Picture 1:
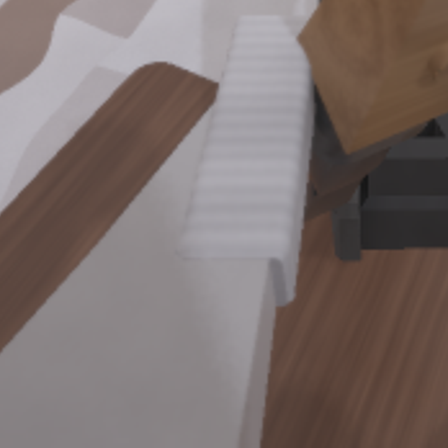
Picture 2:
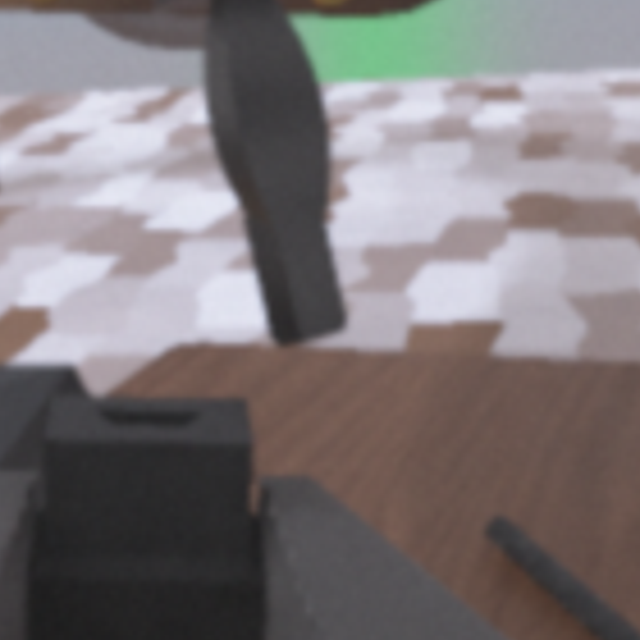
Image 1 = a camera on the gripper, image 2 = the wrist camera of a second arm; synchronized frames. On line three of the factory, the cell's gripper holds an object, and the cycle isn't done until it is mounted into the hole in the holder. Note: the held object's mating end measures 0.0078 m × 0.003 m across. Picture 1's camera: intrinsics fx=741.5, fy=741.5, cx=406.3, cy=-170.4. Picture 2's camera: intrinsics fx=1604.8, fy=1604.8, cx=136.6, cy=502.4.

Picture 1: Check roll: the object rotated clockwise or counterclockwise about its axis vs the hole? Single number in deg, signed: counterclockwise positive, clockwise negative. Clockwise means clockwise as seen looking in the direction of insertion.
29
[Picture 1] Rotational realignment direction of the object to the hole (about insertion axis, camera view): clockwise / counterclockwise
clockwise
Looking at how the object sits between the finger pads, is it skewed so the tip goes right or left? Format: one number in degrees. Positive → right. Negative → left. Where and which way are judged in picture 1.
-15
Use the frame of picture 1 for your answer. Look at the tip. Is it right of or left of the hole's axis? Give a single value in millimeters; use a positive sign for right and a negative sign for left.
-15.6
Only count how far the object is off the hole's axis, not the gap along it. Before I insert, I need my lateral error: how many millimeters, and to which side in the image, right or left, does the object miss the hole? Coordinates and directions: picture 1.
15.6 mm, left
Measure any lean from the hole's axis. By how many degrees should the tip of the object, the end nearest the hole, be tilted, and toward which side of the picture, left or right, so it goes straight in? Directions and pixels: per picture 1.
14° to the right
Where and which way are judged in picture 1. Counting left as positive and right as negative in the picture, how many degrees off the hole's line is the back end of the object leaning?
-14°
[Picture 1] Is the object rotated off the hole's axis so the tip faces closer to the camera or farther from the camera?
farther
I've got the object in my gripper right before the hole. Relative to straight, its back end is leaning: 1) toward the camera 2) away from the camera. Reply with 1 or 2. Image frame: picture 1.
1
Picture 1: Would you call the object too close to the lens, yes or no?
Yes
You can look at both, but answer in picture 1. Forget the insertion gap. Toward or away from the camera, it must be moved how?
Away from the camera
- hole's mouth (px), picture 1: (418, 128)
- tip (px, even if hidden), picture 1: (319, 205)
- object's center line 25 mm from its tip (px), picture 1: (356, 133)
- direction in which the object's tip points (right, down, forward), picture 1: [-0.26, 0.70, 0.67]
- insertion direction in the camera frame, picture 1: [-0.01, 0.86, 0.51]
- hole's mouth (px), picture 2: (149, 418)
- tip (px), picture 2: (317, 338)
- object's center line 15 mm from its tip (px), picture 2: (279, 171)
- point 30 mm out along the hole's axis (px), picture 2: (156, 35)
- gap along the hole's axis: 2.6 mm
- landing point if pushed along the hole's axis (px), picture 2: (315, 366)
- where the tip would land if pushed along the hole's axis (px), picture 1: (320, 216)
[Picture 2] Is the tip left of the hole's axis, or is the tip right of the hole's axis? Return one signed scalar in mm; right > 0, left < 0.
14.0
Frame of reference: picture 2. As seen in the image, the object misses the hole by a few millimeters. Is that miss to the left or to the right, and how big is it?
To the right, 14.0 mm
